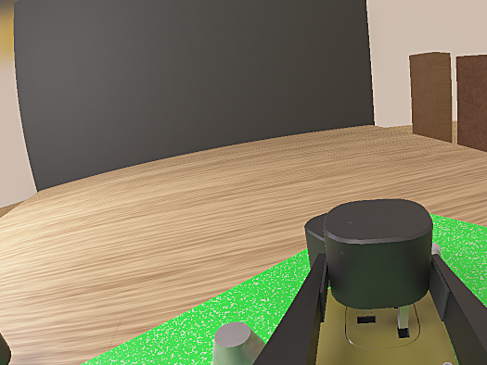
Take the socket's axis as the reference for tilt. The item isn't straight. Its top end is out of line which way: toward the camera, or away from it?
toward
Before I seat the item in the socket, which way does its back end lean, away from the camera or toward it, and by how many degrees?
Toward the camera, by 1.8 degrees.
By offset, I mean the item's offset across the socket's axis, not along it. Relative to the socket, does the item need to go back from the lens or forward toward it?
Back from the lens, 1 mm.
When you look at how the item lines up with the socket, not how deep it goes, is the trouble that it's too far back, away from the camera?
No
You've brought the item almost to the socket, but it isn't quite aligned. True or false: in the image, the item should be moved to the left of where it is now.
False
